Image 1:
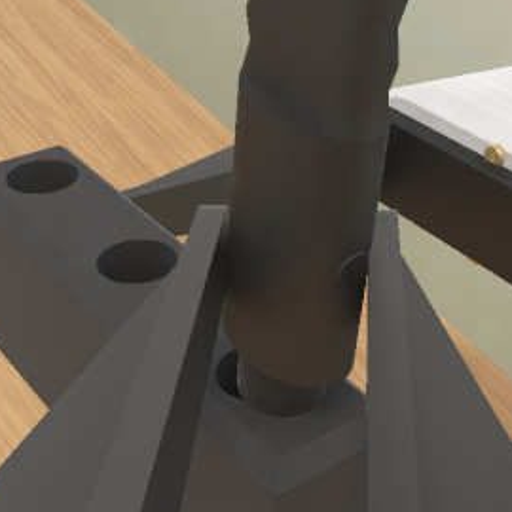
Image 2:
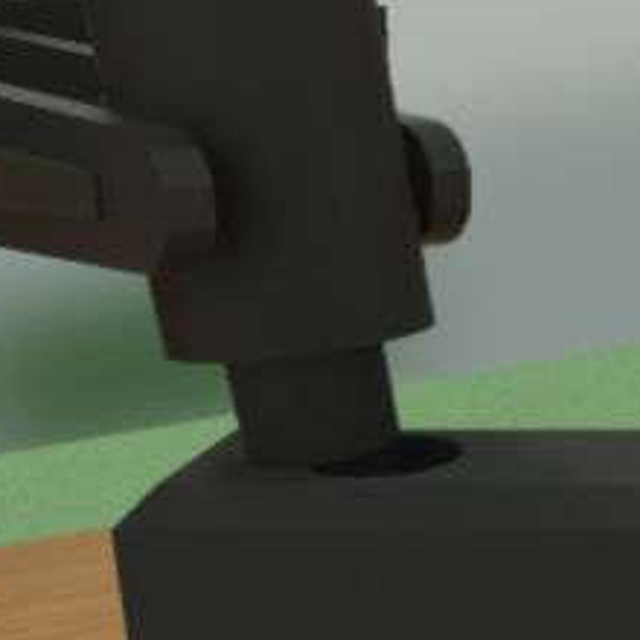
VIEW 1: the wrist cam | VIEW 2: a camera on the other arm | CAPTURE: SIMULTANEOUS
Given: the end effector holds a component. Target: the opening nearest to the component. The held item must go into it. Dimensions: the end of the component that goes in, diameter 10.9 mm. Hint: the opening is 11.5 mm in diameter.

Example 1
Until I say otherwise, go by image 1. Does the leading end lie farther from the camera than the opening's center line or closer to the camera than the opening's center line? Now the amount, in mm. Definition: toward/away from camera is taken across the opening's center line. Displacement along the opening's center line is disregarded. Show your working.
Image 1: leading end at (282, 385), opening at (262, 371)
Image 2: leading end at (324, 446), opening at (382, 455)
Let g be the gap along the axis, d the offset away from image 1's camera, and s the offset to the right in image 1
s ≈ 2.5 mm
In image 1 it looks -1.6 mm out along the axis: 0.78 g + 0.63 d - 0.01 s = -1.6
In image 2 it looks 1.0 mm out along the axis: 0.97 g - 0.21 d - 0.16 s = 1.0
Solving: g = 0.7 mm, d = -3.4 mm
=> closer, 3.4 mm
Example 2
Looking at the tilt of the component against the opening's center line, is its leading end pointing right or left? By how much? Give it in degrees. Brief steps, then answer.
Leading end at (282, 385)
30 mm back along its center line: (304, 177)
If it were straight, that would be at (286, 166)
The difference has a component of 18.2 px right
At about 9.32 px/mm, that's 18.2 / 9.32 = 2.0 mm
Its rear end leans asin(2.0 / 30) = 4° that way, so its leading end points left
=> left, 4 deg
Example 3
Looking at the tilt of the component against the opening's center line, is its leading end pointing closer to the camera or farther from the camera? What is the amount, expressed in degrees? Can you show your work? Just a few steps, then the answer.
Leading end at (282, 385)
30 mm back along its center line: (304, 177)
If it were straight, that would be at (286, 166)
The difference has a component of 9.8 px closer to the camera
At about 4.45 px/mm, that's 9.8 / 4.45 = 2.2 mm
Its rear end leans asin(2.2 / 30) = 4° that way, so its leading end points farther from the camera
=> farther, 4 deg
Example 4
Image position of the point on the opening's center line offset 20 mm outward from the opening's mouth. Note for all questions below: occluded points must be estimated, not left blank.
(263, 234)
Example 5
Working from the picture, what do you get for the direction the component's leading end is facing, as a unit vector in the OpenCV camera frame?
[-0.12, 0.85, 0.51]
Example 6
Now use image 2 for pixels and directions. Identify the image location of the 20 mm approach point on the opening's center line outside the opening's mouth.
(356, 176)
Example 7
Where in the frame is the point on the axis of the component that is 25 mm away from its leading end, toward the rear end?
(250, 94)
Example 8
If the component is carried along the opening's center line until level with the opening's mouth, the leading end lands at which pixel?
(325, 455)
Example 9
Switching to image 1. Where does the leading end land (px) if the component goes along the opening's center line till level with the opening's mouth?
(282, 389)
